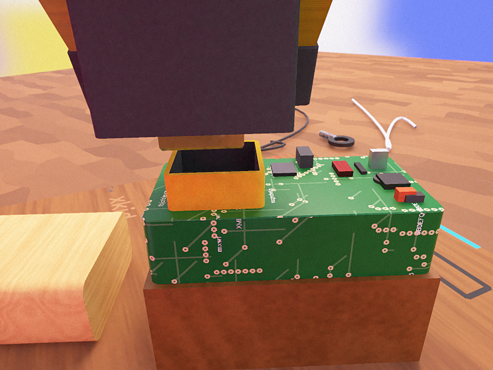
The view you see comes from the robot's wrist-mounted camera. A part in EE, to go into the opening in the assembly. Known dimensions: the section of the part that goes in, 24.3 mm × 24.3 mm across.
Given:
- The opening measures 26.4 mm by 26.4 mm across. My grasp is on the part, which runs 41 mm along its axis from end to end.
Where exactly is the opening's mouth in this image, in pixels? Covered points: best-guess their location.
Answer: [216, 155]

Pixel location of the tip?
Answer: [204, 135]

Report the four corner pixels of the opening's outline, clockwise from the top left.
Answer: [180, 143], [254, 141], [259, 170], [168, 173]

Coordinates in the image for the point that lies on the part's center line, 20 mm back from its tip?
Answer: [199, 70]

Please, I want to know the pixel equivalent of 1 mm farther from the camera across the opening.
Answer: 1.1

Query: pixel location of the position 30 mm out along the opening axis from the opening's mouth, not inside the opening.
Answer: [210, 58]

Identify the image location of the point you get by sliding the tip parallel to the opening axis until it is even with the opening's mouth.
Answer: [205, 155]

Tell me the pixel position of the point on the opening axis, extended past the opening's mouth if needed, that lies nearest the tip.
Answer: [215, 135]

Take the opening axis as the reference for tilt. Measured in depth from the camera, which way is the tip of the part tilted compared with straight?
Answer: Away from the camera

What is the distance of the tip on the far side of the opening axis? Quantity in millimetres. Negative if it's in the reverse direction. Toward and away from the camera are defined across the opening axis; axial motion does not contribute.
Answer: +0.8

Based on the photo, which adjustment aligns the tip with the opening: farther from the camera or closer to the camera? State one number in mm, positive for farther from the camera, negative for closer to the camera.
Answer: -0.8

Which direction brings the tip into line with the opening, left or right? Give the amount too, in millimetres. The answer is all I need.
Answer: 3.4 mm right

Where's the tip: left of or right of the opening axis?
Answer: left

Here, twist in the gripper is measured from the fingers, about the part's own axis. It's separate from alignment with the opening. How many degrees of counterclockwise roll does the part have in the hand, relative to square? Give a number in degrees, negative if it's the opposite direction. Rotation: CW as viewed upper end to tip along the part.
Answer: 0.0

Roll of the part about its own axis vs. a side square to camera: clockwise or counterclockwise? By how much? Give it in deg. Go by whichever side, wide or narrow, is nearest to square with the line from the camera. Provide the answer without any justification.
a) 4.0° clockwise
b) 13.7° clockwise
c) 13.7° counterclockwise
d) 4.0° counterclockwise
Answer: a
